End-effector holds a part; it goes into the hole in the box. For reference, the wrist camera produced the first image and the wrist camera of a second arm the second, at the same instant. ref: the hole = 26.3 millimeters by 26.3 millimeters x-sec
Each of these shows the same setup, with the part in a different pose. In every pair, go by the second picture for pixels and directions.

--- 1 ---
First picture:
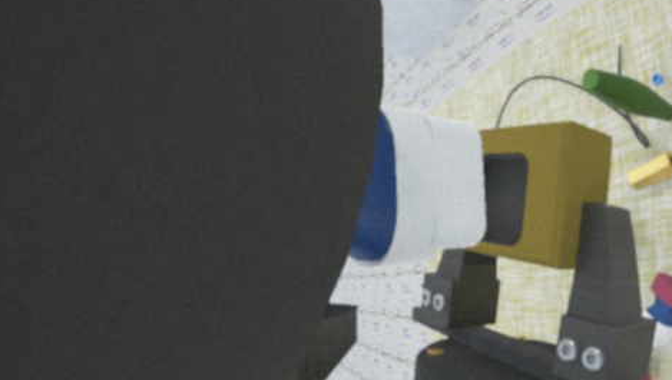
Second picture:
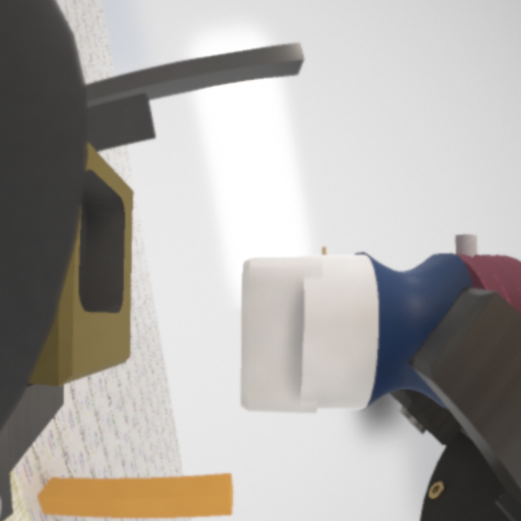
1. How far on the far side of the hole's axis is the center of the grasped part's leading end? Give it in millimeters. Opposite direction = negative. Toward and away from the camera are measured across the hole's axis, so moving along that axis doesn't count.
-1.1
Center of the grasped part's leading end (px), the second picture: (247, 327)
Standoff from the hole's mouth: 28.0 mm

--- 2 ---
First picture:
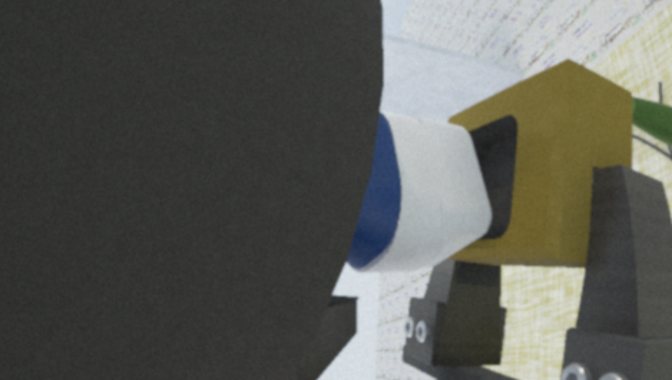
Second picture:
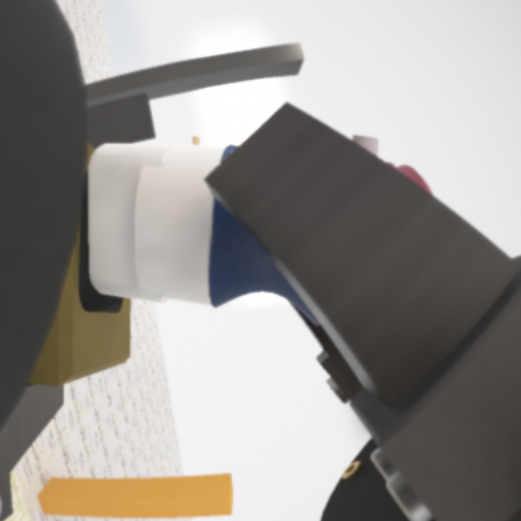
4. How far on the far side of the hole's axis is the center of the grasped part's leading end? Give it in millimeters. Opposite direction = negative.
-3.0
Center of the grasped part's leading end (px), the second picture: (120, 212)
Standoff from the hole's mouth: 4.3 mm

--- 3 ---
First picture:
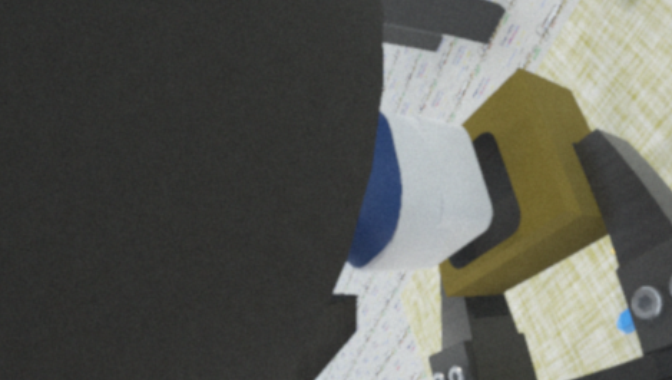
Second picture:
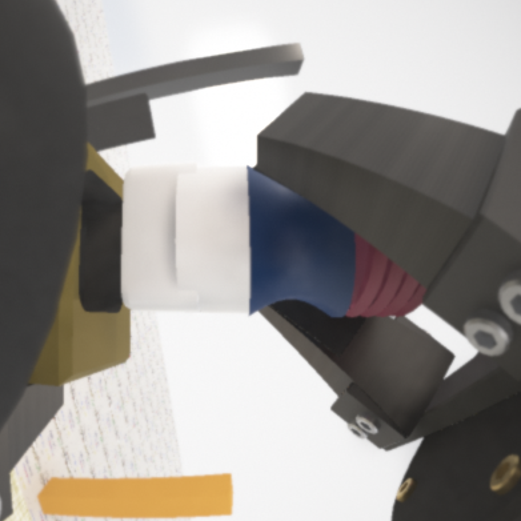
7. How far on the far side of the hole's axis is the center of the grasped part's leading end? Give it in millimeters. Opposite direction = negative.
0.1
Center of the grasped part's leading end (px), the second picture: (140, 245)
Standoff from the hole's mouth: 7.2 mm

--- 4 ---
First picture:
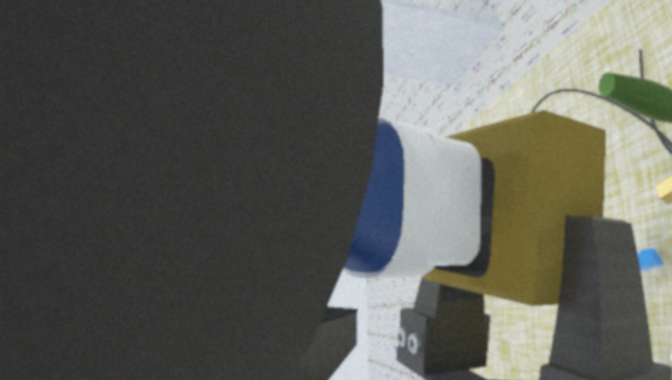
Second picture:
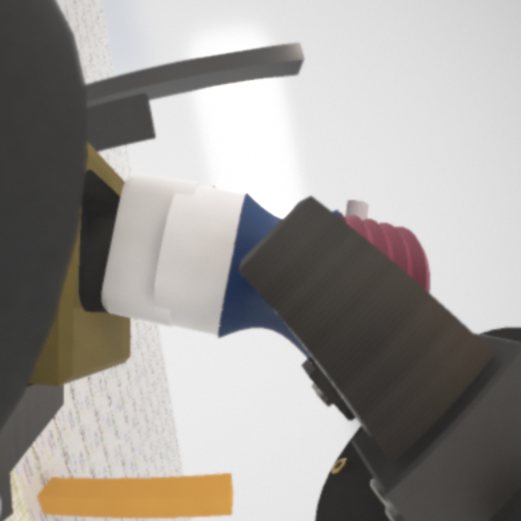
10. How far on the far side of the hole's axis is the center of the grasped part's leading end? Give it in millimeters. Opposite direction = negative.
2.1
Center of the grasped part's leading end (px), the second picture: (131, 246)
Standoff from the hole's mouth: 4.9 mm

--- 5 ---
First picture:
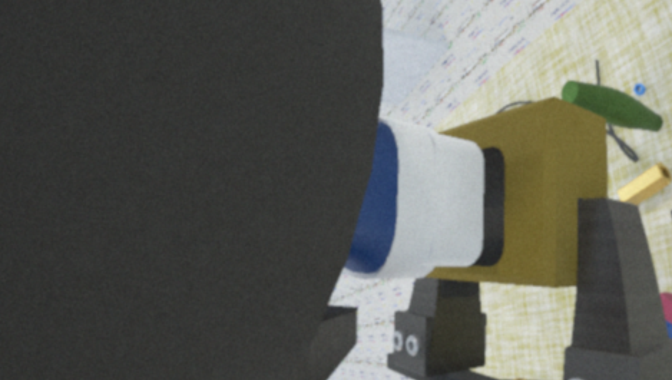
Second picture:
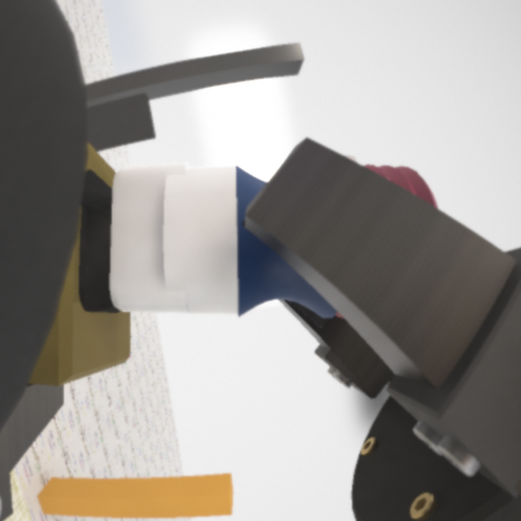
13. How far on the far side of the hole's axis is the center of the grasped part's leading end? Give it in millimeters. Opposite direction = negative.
0.0
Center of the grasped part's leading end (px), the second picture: (131, 246)
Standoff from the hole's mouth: 5.4 mm

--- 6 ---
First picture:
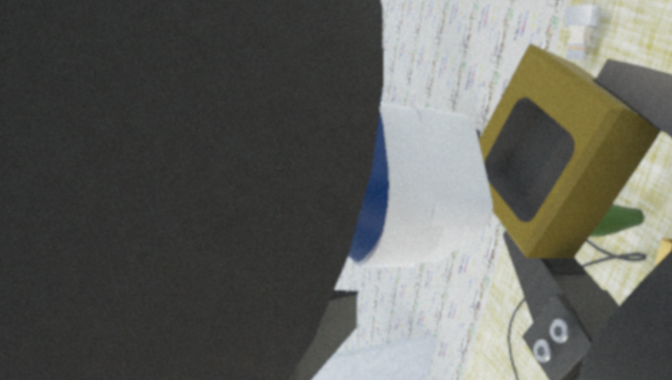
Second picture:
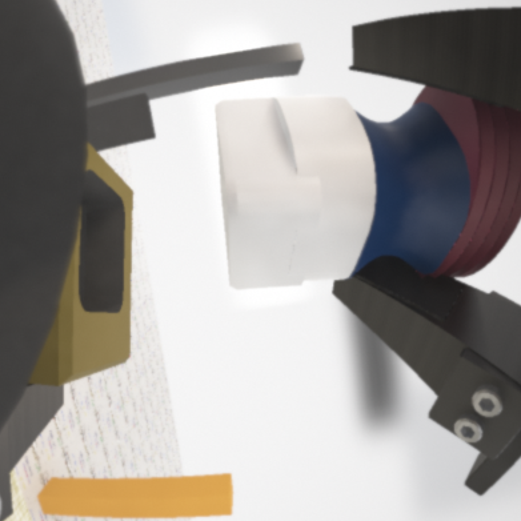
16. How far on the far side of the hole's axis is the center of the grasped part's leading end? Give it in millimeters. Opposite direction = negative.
-7.5
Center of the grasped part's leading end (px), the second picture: (222, 195)
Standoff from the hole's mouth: 24.0 mm
